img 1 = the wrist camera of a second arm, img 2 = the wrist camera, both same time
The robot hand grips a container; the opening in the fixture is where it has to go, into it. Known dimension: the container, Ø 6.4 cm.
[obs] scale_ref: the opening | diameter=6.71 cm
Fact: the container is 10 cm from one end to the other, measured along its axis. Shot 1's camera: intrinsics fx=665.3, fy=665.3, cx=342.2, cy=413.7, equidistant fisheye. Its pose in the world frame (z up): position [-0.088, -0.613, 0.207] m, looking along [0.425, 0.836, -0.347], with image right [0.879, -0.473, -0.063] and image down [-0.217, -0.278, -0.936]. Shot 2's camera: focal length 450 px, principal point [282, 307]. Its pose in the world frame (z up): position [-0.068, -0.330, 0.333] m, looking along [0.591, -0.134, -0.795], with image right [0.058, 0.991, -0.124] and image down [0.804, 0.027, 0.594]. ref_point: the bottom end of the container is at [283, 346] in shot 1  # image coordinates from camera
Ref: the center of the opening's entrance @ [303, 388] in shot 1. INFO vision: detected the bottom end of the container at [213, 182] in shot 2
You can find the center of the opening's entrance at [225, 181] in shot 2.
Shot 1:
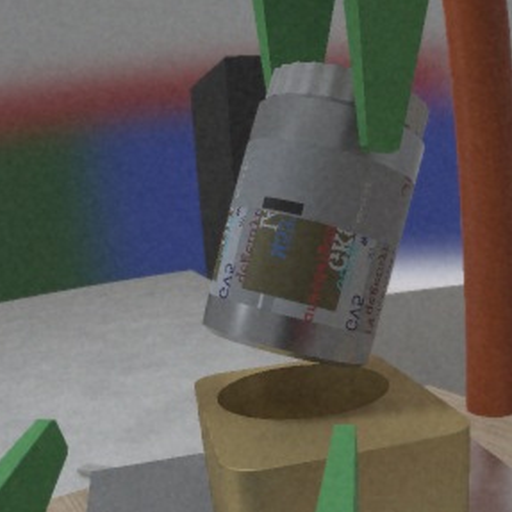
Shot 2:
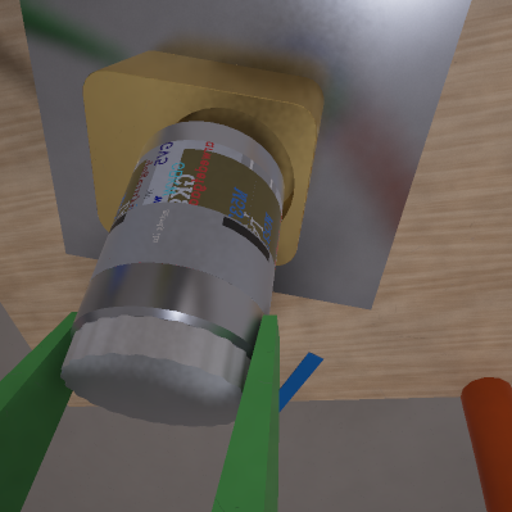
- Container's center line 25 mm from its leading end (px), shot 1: [300, 282]
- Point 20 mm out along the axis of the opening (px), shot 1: [298, 338]
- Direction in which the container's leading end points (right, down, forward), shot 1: [-0.25, 0.95, 0.17]
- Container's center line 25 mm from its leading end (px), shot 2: [202, 224]
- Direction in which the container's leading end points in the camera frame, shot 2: [0.09, -0.84, 0.53]
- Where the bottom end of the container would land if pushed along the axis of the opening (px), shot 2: [222, 168]
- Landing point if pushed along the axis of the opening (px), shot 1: [288, 392]

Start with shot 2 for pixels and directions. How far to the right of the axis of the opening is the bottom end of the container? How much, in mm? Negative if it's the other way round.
-0.9

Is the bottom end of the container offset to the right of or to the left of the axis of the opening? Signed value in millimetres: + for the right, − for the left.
-0.9

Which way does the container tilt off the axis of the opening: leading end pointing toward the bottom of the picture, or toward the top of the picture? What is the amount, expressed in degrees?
21 degrees up

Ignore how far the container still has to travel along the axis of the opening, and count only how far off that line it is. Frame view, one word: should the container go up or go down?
down

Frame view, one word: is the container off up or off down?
up
